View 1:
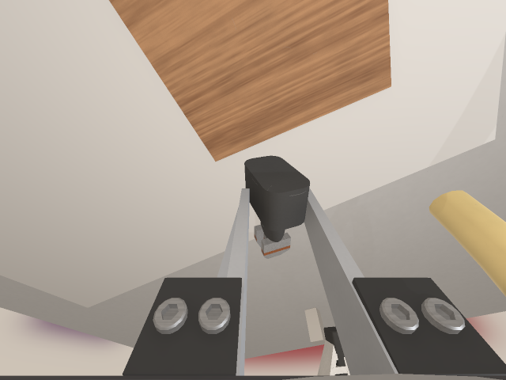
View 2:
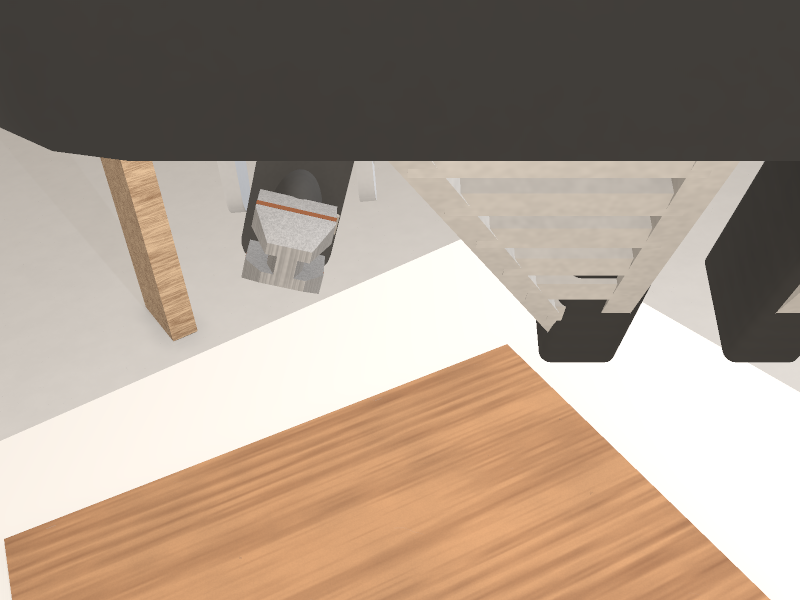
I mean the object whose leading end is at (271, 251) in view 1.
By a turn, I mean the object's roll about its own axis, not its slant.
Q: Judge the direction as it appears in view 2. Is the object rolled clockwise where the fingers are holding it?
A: yes
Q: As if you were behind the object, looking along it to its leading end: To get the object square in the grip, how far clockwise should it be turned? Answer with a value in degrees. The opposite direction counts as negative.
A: 20
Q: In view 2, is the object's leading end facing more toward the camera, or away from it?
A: toward
